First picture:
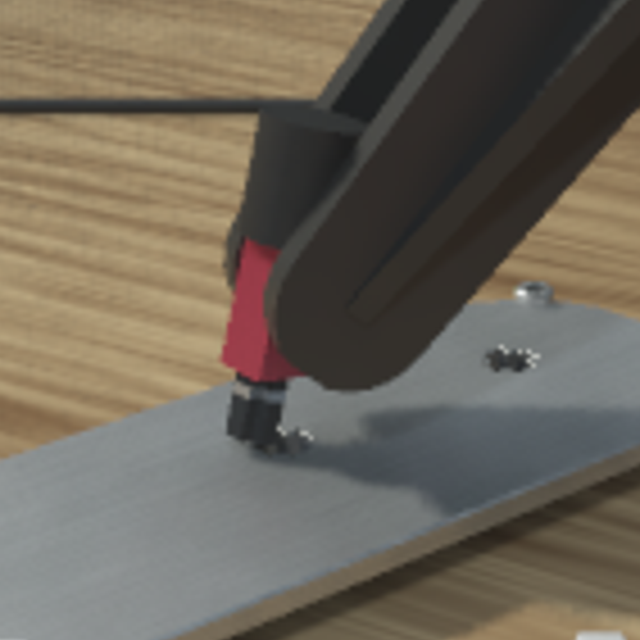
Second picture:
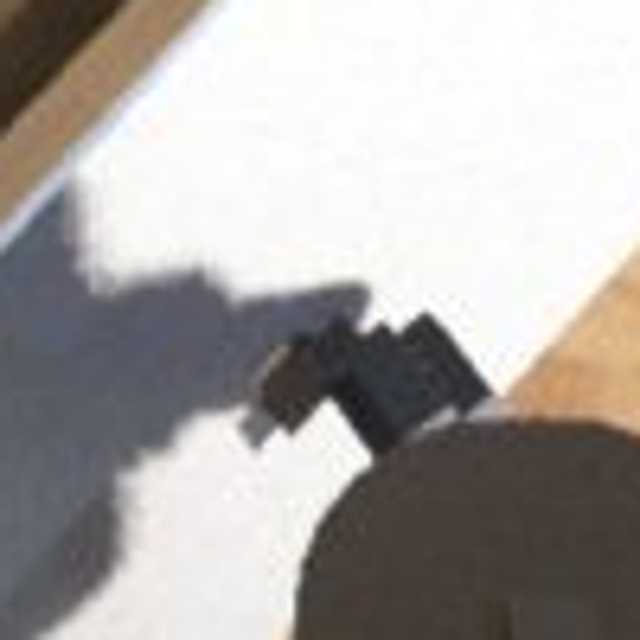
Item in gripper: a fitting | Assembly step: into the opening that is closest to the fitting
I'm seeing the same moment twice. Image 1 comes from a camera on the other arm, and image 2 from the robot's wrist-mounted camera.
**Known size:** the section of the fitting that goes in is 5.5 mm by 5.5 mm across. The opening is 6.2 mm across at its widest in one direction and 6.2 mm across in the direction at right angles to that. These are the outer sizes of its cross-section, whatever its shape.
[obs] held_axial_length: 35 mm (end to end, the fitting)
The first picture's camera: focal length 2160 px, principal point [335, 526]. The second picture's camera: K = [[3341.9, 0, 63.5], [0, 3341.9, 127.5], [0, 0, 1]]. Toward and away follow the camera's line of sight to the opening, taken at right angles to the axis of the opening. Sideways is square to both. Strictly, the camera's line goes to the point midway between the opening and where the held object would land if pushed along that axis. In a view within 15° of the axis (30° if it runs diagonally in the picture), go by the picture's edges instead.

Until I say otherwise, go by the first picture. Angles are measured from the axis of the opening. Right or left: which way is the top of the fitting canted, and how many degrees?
Right, 13 degrees
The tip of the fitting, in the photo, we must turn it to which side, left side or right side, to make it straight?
right
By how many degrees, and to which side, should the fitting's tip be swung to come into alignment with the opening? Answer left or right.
13 degrees, right
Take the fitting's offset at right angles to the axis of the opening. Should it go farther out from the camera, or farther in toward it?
Farther out from the camera, 1 mm.
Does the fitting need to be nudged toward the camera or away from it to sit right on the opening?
Away from it
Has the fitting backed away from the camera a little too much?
No
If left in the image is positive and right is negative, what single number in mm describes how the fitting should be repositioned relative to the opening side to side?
-4 mm
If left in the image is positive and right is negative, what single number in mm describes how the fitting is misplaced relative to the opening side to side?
+4 mm
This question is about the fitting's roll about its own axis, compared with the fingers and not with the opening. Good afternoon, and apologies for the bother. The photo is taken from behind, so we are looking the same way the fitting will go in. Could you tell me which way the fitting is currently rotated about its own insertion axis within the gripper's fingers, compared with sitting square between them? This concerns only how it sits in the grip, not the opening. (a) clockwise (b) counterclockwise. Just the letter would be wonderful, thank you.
b
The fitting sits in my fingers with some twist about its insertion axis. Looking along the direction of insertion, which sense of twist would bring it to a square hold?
Clockwise
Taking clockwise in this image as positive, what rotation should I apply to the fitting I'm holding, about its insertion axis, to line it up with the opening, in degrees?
+7°
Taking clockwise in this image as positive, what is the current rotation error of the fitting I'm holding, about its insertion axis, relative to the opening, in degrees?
-7°
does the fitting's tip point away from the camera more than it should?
no
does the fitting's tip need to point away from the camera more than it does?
yes
